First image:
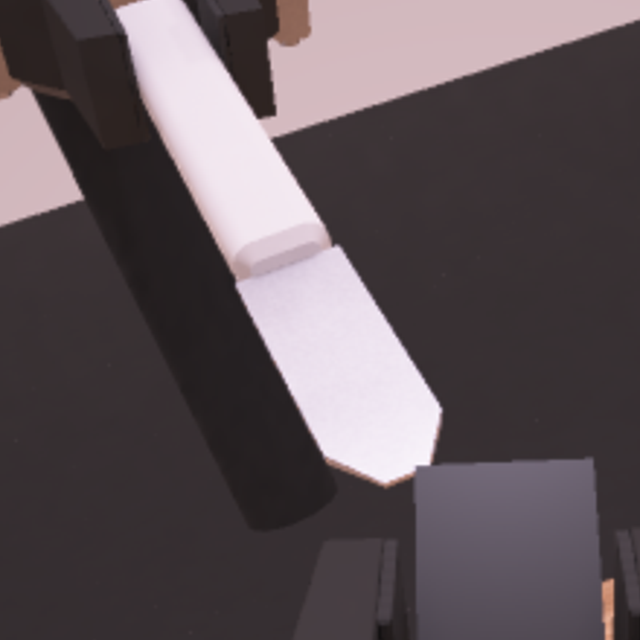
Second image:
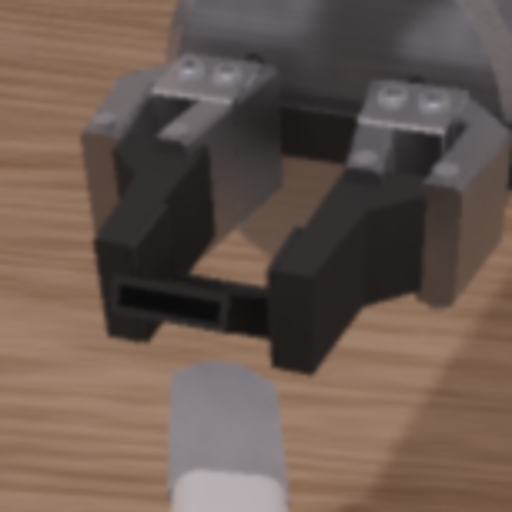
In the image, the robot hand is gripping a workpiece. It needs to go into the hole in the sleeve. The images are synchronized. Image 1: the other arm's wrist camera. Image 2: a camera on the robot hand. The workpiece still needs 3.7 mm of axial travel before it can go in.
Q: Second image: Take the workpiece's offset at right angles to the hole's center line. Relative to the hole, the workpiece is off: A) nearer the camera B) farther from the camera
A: A
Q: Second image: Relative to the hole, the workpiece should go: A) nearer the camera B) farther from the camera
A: B
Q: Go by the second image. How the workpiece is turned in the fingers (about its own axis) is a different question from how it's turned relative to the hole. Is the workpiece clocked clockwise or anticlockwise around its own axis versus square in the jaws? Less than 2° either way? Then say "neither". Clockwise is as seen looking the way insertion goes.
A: clockwise
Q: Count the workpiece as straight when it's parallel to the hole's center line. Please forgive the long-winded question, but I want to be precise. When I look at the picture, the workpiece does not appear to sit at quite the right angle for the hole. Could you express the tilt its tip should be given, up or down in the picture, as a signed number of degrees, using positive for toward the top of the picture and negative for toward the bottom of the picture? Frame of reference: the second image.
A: -21°
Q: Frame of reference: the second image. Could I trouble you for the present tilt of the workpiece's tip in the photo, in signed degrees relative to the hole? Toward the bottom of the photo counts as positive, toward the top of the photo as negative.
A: -21°
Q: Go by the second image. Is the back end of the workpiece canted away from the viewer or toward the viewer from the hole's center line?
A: toward
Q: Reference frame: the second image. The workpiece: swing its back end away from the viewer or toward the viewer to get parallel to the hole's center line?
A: away
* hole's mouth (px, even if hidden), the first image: (504, 473)
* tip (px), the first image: (407, 476)
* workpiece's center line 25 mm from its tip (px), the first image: (339, 358)
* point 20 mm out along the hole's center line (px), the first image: (498, 327)
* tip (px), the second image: (223, 365)
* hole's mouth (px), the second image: (168, 303)
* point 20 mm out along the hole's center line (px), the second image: (117, 300)
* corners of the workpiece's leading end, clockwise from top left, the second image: (204, 360), (241, 364), (241, 369), (204, 365)
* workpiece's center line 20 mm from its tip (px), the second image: (225, 416)
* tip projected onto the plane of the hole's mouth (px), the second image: (231, 364)
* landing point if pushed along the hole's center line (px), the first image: (407, 503)
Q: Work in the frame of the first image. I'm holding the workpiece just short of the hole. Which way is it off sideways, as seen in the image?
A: Left.
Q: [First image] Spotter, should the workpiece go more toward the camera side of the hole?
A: Yes
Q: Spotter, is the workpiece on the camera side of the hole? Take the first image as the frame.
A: No
